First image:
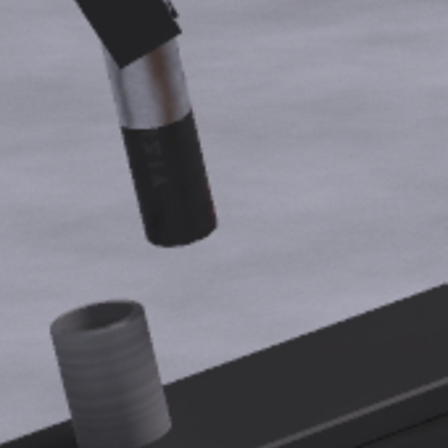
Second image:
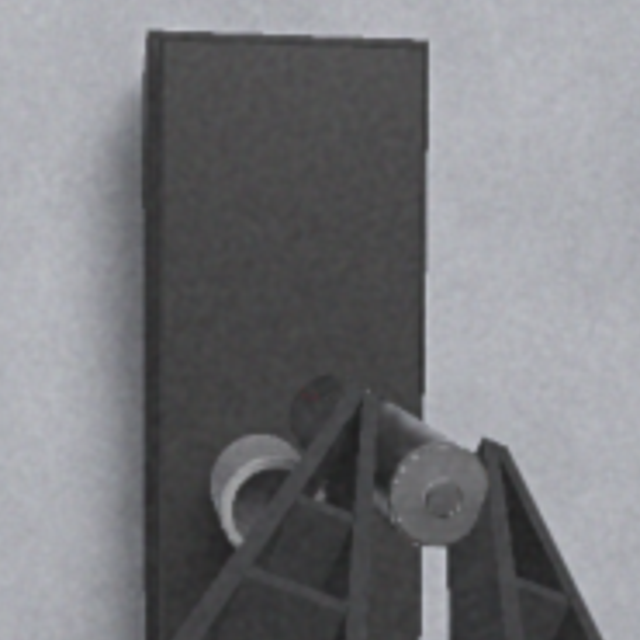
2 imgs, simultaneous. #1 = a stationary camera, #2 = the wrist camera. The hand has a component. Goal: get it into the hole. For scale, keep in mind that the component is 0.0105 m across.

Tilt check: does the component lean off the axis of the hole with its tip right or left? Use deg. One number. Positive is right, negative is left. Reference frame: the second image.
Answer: -6
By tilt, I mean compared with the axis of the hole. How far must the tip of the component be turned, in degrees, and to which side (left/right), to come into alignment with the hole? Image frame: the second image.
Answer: 6 degrees, right
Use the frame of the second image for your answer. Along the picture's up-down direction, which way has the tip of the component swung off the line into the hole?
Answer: Upward
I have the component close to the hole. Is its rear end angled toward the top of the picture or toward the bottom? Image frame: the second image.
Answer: Bottom
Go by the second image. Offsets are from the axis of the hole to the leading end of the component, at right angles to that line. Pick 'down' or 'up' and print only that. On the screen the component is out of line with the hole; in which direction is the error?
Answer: up
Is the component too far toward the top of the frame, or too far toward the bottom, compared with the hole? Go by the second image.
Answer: Too far toward the top
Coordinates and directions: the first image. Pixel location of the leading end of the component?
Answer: [182, 232]
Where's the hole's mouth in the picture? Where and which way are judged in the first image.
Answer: [96, 316]
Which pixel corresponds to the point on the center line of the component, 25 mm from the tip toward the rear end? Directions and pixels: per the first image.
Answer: [145, 73]
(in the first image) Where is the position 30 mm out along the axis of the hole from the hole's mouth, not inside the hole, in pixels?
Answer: [49, 120]
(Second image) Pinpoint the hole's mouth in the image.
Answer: [273, 509]
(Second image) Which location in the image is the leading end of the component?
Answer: [329, 415]
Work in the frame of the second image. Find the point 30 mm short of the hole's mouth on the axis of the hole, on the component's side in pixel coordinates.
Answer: [303, 564]
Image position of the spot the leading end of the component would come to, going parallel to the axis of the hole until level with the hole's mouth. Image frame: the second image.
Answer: [318, 405]
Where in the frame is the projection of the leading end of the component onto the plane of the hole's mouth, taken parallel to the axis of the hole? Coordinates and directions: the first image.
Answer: [196, 295]
